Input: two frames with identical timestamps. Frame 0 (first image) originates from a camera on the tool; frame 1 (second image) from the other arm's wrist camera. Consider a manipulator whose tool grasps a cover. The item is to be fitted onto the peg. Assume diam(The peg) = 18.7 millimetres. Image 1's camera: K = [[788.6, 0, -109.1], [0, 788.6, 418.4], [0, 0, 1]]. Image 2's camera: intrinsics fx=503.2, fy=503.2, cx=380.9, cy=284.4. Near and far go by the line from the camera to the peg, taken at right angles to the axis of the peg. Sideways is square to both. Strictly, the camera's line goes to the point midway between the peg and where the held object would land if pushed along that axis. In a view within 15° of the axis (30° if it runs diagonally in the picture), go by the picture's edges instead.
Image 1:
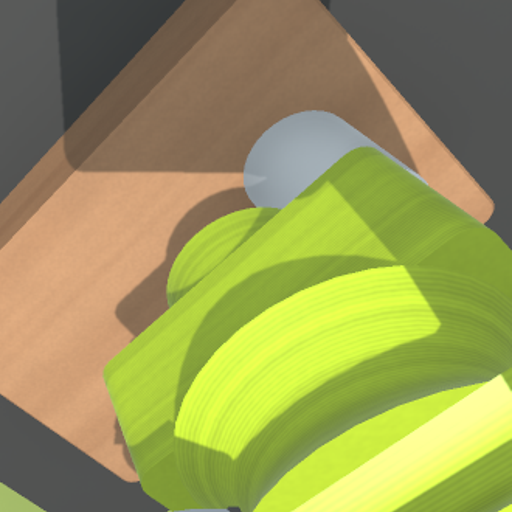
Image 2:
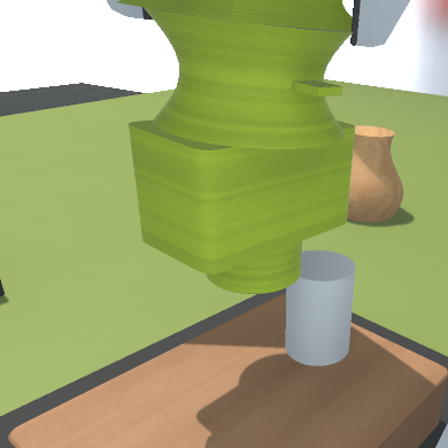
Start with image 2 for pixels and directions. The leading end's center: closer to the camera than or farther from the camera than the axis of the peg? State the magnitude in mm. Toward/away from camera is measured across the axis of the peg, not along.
closer, 6 mm

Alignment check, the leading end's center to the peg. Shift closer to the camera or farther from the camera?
farther
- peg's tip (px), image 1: [366, 228]
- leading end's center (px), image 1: [242, 277]
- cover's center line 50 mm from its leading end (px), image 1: [403, 497]
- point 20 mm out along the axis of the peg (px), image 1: [434, 291]
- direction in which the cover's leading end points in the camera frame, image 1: [0.01, -0.61, 0.79]
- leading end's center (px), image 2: [254, 271]
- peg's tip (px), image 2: [321, 264]
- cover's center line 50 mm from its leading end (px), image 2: [253, 57]
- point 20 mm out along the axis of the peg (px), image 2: [324, 194]
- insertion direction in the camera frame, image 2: [-0.10, 0.87, 0.47]
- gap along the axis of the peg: 1 mm
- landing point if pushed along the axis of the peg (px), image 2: [254, 274]
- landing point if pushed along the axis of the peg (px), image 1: [240, 274]
